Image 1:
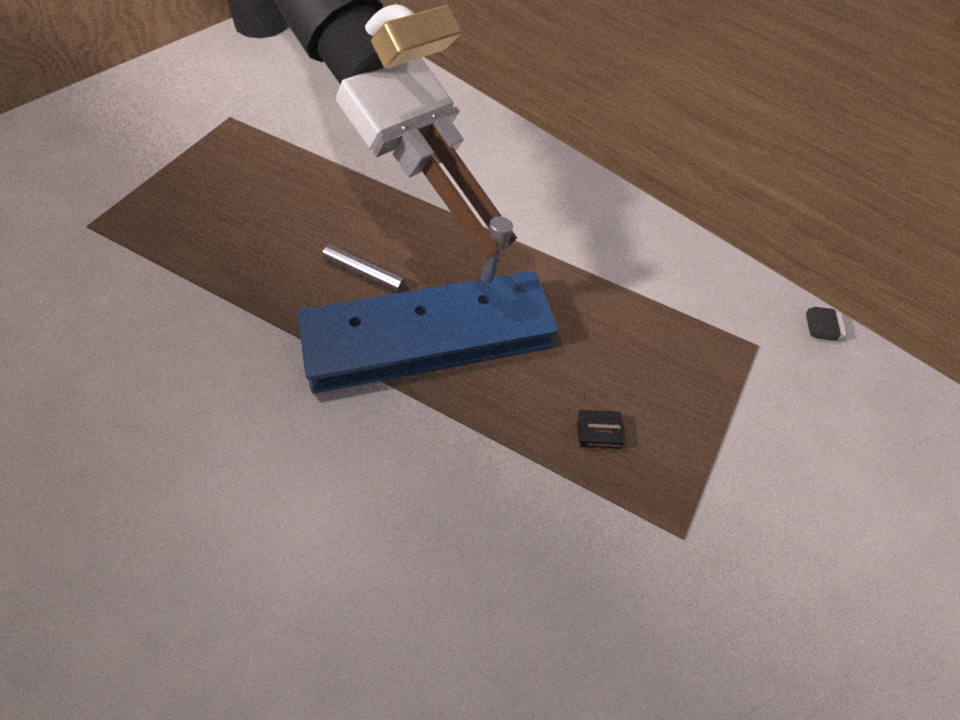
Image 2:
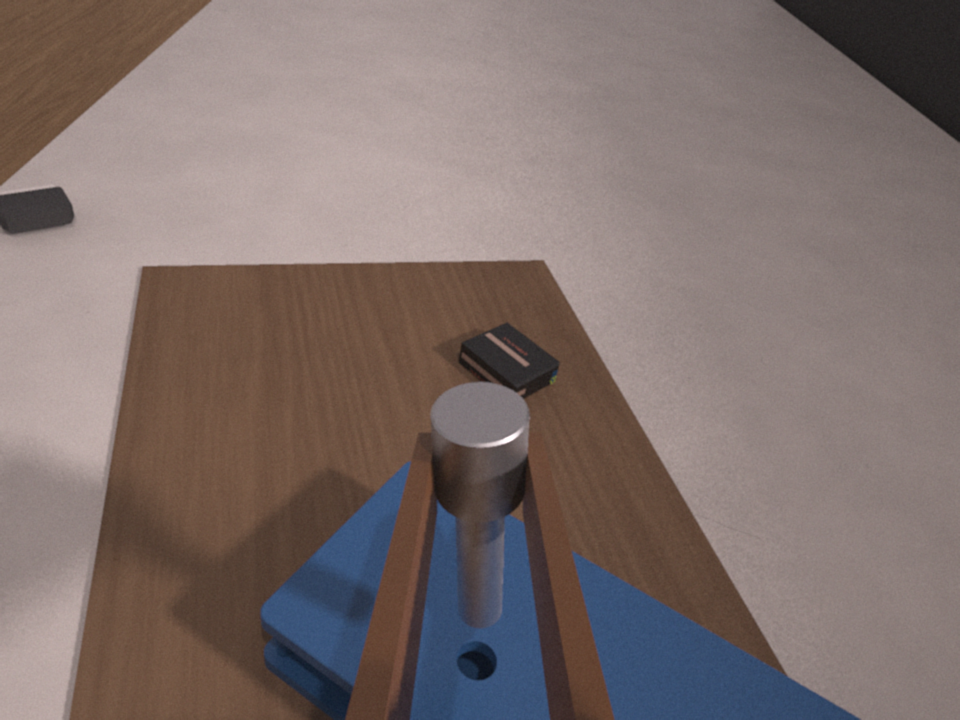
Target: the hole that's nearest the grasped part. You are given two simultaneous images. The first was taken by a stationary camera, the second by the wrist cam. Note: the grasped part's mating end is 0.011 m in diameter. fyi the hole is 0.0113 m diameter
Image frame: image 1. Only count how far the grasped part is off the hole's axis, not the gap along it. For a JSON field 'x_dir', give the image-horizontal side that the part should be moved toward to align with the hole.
left
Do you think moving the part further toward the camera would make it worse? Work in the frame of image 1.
No
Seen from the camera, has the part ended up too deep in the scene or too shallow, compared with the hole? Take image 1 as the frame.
Too deep
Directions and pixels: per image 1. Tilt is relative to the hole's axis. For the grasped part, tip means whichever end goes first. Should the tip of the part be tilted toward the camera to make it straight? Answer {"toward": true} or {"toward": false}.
{"toward": false}
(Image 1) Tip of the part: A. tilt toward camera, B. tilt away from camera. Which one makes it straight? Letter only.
B
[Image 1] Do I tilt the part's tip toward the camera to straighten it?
No.
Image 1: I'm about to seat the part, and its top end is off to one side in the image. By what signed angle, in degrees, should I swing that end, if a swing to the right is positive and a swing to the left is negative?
-8°
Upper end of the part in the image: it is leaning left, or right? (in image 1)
right
